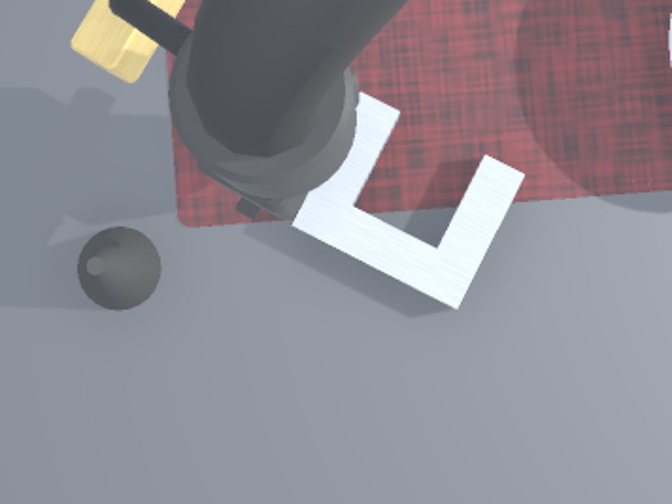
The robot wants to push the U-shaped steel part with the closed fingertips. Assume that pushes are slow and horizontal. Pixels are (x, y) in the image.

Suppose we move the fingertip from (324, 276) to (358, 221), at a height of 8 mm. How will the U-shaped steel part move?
It slides, and turns clockwise by about 10° (seen from above).
